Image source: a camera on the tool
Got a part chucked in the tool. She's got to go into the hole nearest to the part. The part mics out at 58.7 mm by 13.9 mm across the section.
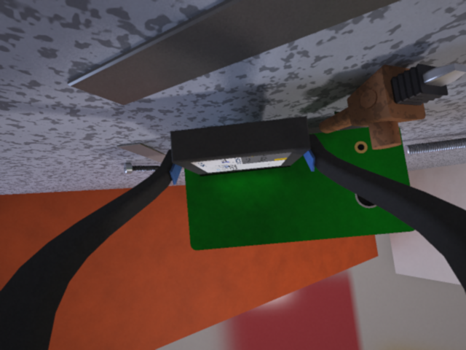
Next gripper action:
It's lined up and straight, so guide it straight in.
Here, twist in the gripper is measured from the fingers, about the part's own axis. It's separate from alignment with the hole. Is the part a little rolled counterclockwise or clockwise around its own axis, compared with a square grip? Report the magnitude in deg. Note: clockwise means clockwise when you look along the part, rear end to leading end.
0 degrees
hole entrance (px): [243, 160]
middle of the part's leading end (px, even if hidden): [243, 159]
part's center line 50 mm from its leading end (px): [238, 141]
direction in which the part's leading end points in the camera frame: [0.08, 0.09, 0.99]
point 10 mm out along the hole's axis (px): [242, 158]
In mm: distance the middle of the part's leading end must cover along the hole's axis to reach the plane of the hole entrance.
Unclear when looking along the axis: about 0 to 15 mm. A look from the side would help.
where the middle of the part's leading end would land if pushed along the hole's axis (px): [243, 160]
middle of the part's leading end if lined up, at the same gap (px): [243, 159]
